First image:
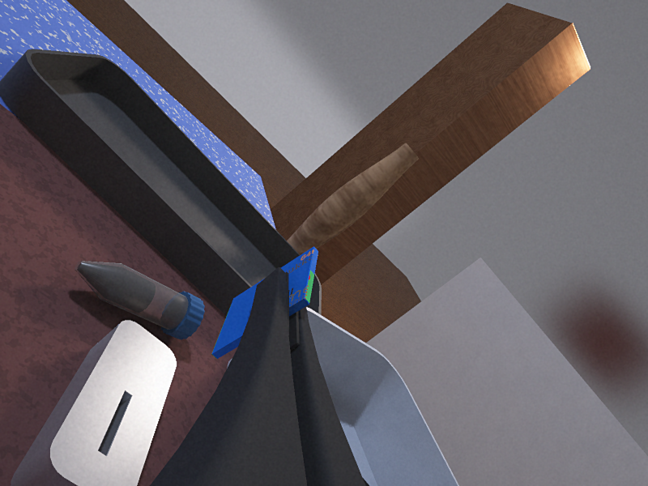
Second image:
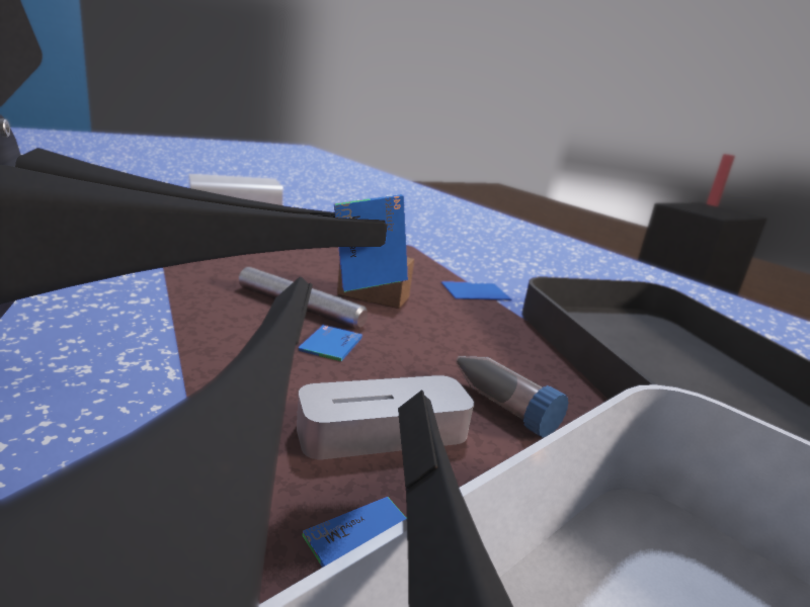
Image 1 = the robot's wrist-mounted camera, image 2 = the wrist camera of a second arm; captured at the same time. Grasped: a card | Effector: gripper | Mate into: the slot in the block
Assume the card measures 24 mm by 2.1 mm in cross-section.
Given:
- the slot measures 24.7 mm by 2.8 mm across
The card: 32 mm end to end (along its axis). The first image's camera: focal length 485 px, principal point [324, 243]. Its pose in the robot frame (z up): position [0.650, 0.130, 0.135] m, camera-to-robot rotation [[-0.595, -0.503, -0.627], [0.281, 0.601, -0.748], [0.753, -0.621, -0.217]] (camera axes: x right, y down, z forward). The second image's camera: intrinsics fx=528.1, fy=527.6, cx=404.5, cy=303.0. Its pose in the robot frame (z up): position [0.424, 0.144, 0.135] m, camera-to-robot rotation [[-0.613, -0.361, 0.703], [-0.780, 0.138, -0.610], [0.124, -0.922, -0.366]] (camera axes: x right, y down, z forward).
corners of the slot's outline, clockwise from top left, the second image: [332, 399], [392, 394], [394, 398], [333, 403]
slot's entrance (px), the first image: [116, 420]
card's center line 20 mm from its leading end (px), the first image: [277, 294]
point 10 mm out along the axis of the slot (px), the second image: [366, 376]
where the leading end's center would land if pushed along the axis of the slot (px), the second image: [363, 397]
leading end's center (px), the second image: [375, 285]
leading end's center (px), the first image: [225, 326]

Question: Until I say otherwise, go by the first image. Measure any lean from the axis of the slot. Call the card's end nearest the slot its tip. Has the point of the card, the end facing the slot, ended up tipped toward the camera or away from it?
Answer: Away from it

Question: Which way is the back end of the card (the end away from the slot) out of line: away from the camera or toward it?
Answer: Toward it
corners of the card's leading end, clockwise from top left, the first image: [233, 298], [237, 303], [216, 359], [211, 354]
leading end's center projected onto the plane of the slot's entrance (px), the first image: [114, 418]
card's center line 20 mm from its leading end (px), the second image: [371, 233]
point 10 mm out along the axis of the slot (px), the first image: [138, 402]

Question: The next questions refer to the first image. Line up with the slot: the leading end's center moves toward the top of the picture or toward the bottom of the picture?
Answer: down

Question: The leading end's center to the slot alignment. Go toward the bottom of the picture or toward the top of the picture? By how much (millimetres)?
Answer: 1.0 mm down
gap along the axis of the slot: 48.0 mm
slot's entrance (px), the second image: [363, 398]

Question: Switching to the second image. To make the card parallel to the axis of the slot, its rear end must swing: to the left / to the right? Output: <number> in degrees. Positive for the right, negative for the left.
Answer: 10

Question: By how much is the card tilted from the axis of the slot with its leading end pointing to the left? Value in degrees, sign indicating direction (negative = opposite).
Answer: -10
